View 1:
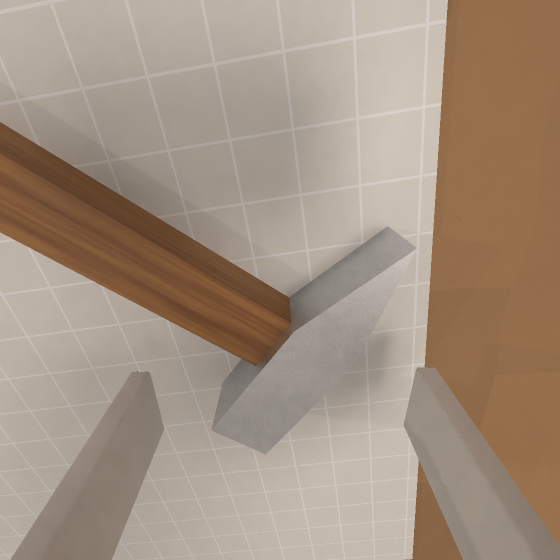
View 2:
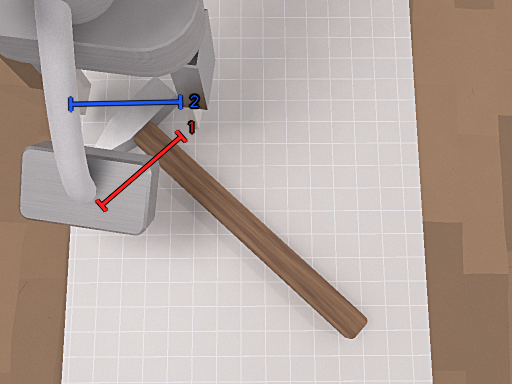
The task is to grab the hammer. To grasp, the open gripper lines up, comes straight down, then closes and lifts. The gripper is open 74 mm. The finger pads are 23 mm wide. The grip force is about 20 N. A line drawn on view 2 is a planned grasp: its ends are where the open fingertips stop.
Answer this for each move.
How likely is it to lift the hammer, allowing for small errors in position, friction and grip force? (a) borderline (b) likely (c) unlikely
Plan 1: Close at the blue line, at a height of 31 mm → c
